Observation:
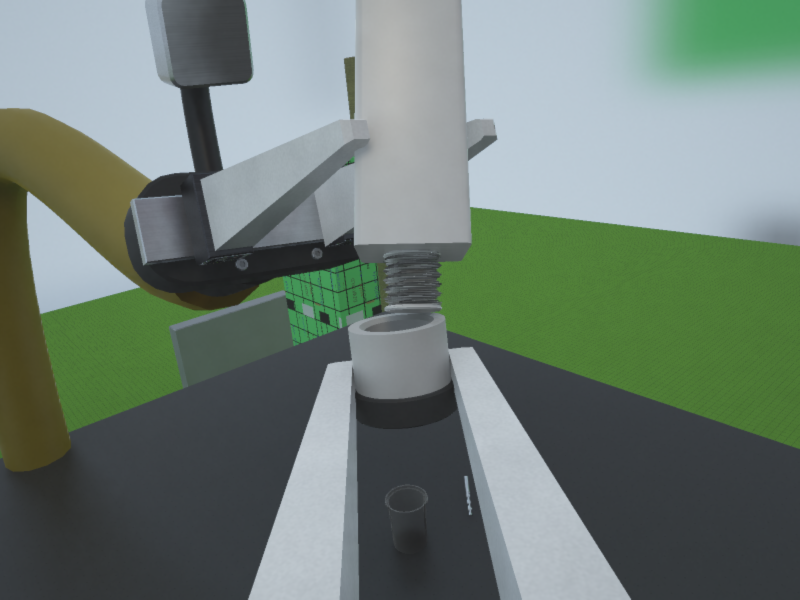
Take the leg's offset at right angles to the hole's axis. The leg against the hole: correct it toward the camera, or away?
toward the camera

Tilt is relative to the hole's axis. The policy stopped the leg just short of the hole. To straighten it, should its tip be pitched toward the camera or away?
Its tip should be pitched away from the camera.

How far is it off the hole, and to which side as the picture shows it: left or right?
5 mm to the right

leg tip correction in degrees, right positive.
6

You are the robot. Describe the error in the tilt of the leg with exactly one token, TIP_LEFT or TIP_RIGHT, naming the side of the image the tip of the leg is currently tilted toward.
TIP_LEFT
